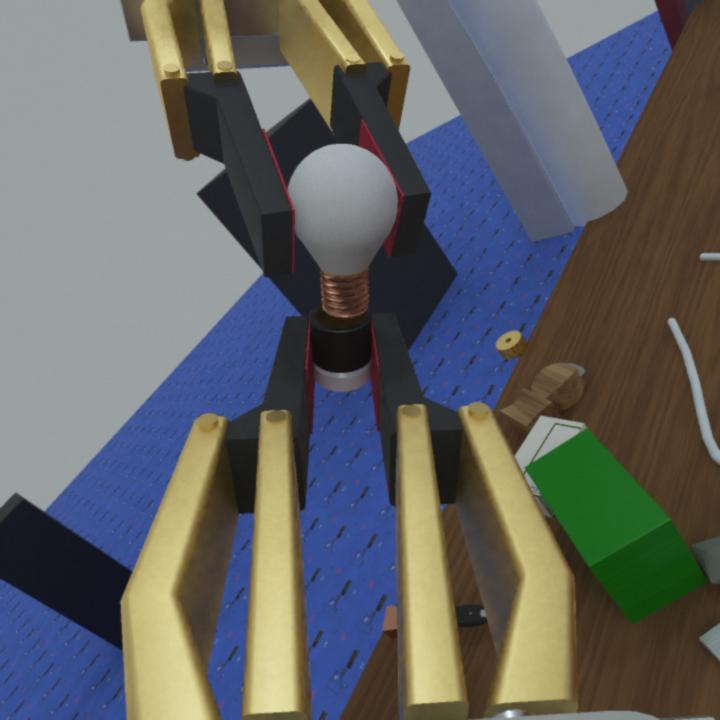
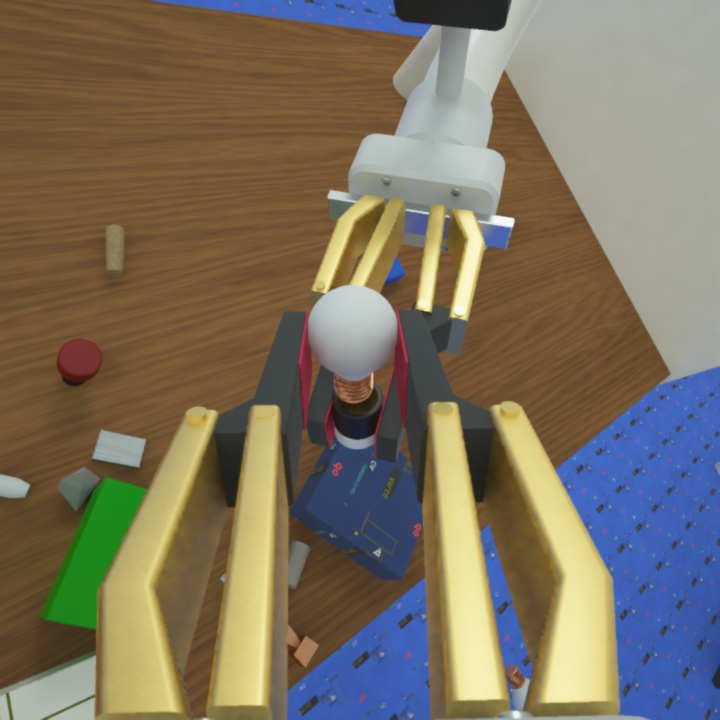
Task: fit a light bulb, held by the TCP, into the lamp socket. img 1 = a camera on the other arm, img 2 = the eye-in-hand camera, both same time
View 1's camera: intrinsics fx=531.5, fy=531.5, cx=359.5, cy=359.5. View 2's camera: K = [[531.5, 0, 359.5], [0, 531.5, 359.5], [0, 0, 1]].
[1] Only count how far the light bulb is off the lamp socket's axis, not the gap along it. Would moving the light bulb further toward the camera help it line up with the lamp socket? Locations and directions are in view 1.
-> No

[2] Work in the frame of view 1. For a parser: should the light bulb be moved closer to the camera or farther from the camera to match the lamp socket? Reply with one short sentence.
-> It should be moved farther from the camera.

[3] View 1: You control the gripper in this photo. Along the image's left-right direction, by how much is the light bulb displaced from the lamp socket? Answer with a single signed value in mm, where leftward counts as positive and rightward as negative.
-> -2 mm
